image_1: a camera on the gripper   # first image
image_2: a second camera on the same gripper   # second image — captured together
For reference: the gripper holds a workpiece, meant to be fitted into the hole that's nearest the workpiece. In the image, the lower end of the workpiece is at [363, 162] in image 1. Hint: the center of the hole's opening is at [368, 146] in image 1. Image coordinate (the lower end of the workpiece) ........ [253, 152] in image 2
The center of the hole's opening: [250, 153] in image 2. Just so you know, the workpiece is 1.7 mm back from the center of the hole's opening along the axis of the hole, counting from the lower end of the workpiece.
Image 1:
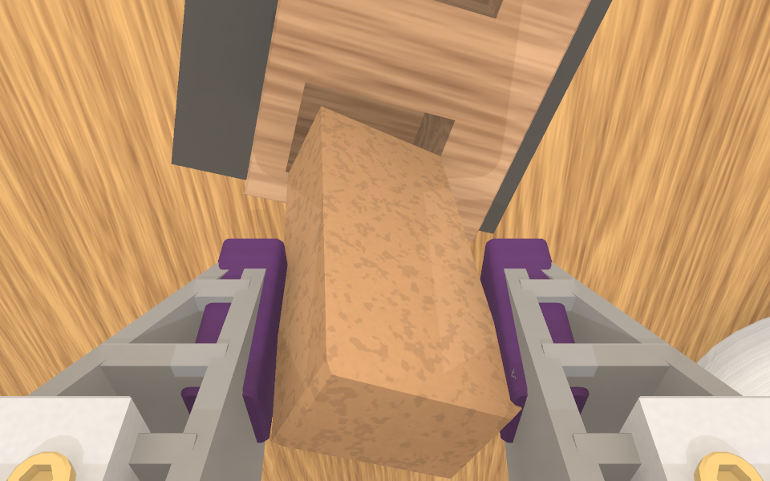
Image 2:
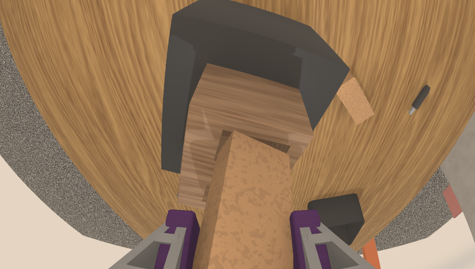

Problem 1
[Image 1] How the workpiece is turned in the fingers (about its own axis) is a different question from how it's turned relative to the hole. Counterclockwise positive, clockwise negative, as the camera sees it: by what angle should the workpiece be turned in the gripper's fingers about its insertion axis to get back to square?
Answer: 28°

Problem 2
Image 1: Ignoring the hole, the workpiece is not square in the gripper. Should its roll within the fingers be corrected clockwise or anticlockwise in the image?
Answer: Anticlockwise

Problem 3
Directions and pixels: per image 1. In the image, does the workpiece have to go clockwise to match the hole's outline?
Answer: No.

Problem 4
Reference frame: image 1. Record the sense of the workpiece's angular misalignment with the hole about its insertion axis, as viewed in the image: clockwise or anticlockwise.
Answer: clockwise

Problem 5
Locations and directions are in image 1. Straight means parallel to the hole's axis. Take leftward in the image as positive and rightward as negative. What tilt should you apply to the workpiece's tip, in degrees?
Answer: -3°

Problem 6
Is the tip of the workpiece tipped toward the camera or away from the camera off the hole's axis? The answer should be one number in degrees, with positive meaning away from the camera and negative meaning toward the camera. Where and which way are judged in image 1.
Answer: -1

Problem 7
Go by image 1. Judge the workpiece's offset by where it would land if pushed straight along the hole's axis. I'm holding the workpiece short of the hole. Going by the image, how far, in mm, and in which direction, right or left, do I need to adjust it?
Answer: 0.9 mm, right

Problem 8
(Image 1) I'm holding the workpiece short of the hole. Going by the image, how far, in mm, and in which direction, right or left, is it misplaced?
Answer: 0.9 mm, left

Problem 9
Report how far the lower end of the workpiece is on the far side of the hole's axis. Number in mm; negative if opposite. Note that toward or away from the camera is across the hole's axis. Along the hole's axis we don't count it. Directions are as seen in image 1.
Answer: +2.4

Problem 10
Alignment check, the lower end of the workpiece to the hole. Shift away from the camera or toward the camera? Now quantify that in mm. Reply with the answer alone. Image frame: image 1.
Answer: Toward, 2.4 mm

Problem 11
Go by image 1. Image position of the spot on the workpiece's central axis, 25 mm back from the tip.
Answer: [374, 247]

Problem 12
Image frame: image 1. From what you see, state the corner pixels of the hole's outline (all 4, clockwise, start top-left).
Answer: [305, 81], [455, 120], [422, 202], [285, 171]

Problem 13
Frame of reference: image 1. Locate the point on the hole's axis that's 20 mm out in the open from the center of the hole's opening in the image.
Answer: [370, 208]

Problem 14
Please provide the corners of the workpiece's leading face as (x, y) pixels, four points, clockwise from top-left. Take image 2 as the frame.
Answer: [235, 130], [285, 153], [267, 171], [221, 152]

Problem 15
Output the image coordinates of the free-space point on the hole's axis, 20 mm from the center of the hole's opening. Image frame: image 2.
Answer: [249, 195]

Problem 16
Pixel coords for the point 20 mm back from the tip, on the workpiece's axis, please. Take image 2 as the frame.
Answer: [249, 195]

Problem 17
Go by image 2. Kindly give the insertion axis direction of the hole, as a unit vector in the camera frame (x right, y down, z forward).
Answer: [0.06, -0.67, 0.74]

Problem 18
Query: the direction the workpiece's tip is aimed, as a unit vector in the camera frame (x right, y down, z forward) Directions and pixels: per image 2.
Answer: [0.11, -0.66, 0.74]

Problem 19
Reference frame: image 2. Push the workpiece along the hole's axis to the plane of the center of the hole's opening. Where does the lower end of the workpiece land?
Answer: [253, 149]

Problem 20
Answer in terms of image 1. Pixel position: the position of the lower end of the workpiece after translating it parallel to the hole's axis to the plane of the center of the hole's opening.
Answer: [363, 158]
